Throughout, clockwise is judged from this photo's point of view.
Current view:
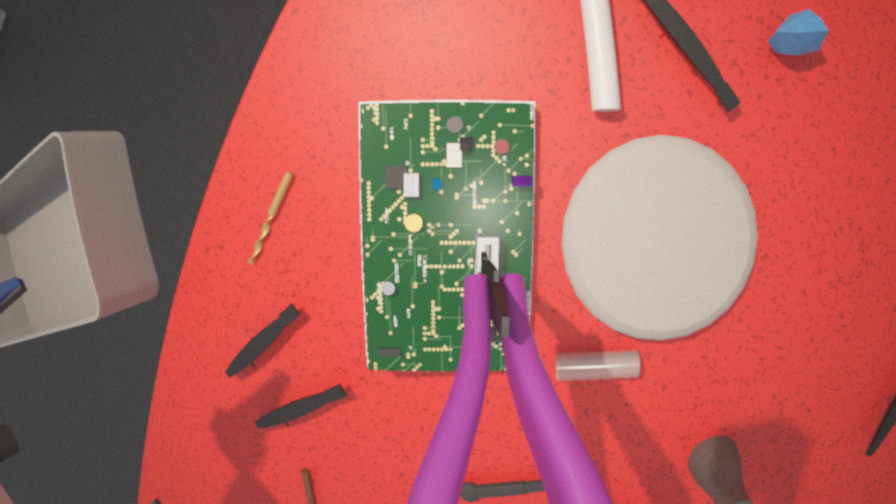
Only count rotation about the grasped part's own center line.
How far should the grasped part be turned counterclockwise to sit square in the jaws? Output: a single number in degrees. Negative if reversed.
0
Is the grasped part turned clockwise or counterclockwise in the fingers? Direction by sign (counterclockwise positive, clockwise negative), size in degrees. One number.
0
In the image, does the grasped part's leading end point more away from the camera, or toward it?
away
